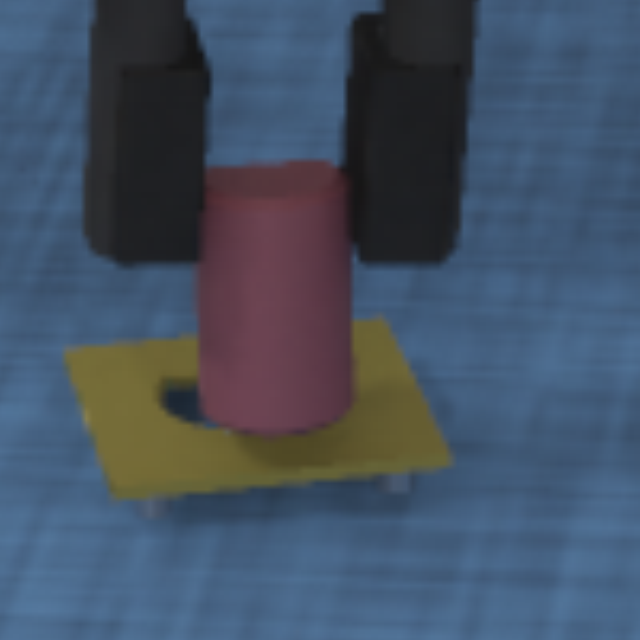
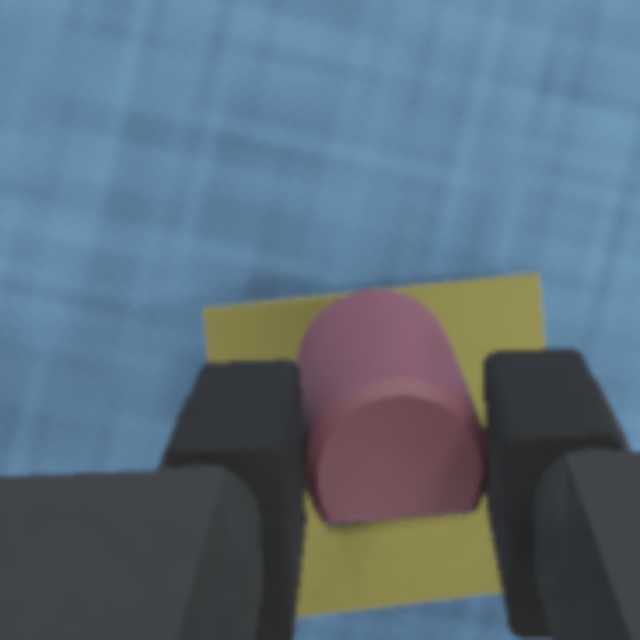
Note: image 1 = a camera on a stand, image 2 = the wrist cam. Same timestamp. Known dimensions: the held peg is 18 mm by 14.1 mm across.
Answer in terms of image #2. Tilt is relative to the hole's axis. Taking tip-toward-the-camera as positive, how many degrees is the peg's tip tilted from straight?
4.0 degrees
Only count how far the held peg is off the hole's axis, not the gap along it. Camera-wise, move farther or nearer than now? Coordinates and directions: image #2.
Farther
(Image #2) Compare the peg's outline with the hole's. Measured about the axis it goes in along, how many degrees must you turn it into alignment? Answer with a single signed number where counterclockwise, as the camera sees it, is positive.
+2.8 degrees
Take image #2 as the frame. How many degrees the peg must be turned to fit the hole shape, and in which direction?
2.8° counterclockwise
